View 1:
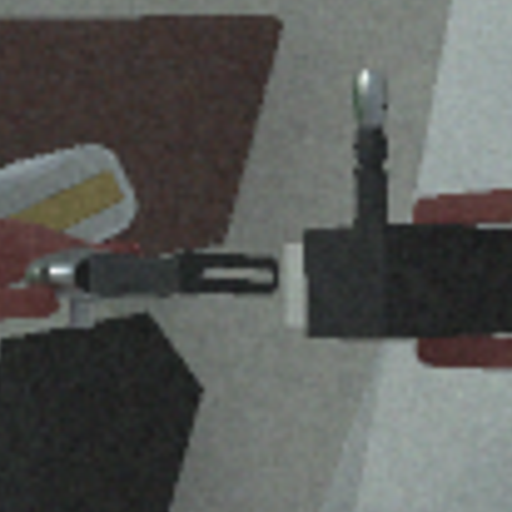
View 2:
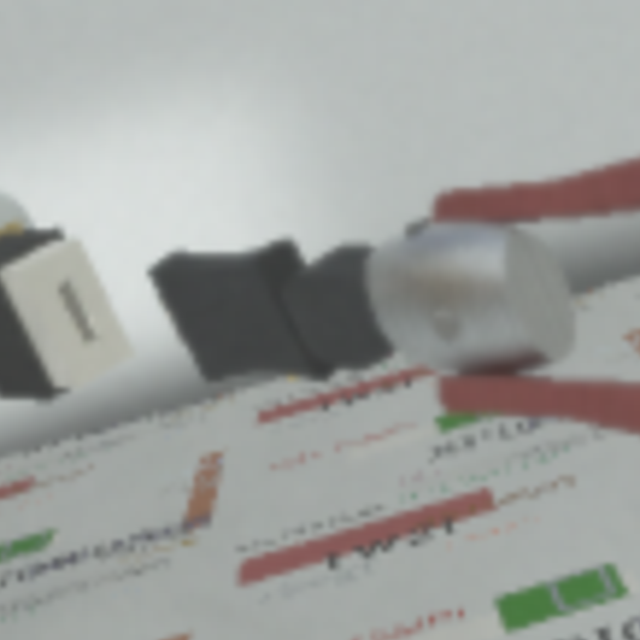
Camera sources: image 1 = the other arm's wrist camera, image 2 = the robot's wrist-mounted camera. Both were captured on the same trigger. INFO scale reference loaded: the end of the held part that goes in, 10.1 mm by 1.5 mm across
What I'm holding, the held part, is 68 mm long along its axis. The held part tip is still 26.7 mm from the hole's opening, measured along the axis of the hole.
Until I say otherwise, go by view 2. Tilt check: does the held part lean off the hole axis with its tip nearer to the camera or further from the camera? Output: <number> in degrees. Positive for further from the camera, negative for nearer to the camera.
+1
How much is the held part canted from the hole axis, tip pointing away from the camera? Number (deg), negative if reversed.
+1
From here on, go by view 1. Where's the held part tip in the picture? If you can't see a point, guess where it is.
[248, 273]
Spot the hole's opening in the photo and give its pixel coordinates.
[346, 283]
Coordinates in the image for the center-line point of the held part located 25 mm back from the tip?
[169, 275]
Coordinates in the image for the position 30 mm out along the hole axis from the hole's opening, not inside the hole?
[237, 285]
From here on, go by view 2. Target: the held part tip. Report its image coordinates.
[172, 318]
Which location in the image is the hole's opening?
[78, 313]
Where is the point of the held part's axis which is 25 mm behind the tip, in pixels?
[283, 311]
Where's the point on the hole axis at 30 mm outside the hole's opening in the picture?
[196, 311]
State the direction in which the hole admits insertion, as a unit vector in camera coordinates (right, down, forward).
[-0.74, 0.00, 0.67]
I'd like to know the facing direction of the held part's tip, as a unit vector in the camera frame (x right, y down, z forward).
[-0.72, 0.03, 0.69]
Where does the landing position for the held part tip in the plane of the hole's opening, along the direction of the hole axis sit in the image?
[69, 319]
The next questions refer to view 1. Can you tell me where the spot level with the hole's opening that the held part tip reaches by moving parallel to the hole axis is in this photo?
[347, 270]
